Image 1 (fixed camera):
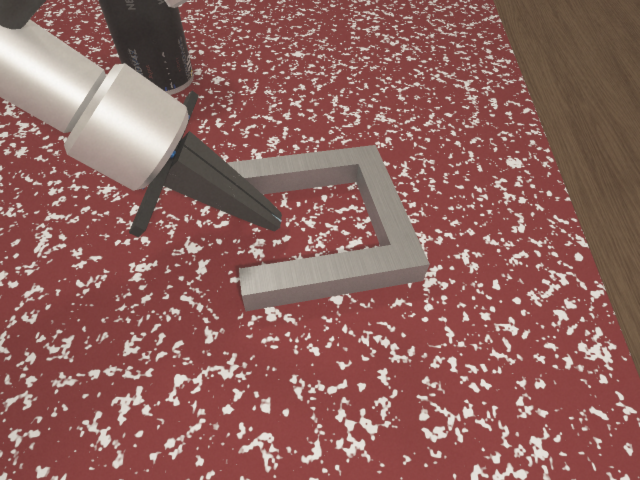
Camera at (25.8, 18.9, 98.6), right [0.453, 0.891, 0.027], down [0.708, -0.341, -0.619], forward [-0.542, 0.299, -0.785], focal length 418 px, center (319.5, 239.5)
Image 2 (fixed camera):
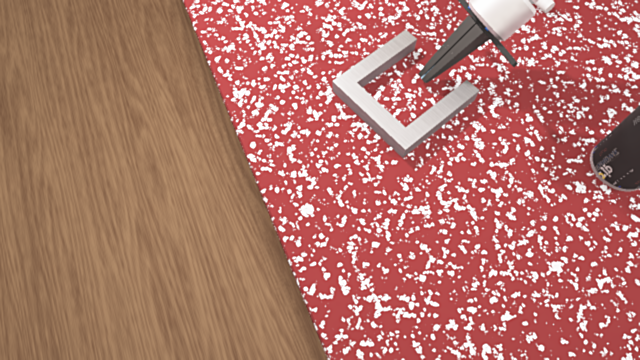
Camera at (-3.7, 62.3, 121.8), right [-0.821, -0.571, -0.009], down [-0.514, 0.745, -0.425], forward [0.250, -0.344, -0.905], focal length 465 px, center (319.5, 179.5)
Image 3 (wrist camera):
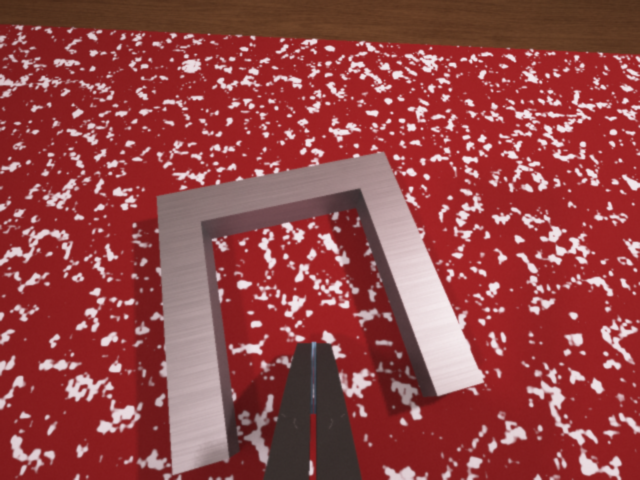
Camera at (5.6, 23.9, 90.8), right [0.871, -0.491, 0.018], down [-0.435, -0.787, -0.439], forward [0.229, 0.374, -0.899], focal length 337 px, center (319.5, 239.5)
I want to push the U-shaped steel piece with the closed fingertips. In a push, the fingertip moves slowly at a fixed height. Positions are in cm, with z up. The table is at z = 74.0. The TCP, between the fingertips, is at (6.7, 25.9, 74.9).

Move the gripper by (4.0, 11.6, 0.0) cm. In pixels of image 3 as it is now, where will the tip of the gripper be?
(279, 141)

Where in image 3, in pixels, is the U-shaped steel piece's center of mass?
(296, 261)

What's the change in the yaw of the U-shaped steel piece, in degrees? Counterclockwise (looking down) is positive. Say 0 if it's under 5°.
0

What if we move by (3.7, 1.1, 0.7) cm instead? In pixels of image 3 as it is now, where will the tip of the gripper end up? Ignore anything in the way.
(371, 283)
